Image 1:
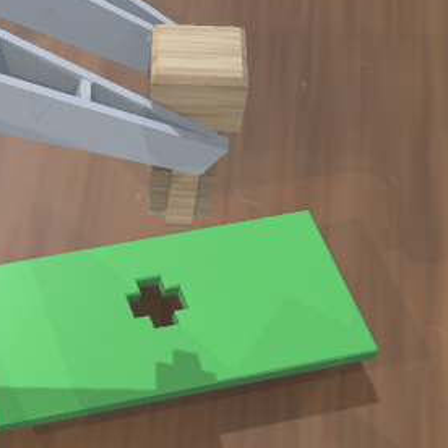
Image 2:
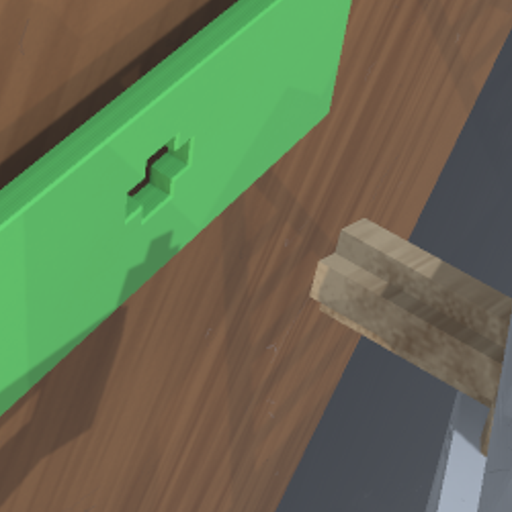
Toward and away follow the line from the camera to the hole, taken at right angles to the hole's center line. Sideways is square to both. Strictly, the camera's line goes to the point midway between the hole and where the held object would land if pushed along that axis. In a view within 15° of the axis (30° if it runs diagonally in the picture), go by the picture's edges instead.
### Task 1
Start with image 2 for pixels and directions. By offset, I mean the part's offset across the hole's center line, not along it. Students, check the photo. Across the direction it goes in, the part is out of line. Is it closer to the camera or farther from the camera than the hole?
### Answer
Closer

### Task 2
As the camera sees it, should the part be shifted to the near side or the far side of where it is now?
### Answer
the far side

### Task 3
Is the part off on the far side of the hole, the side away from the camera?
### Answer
No

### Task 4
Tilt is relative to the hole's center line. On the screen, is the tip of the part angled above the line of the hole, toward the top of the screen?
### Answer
No

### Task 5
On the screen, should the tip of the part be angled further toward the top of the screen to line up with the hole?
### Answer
Yes

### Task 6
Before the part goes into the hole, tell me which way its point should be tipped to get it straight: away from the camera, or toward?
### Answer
Toward

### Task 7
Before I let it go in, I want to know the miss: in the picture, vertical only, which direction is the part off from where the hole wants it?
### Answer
Up

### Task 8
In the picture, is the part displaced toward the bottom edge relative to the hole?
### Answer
No

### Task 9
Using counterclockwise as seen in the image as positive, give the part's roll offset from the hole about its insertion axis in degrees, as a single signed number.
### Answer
-21

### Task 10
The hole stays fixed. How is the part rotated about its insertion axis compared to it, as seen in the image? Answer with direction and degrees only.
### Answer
clockwise 21 degrees
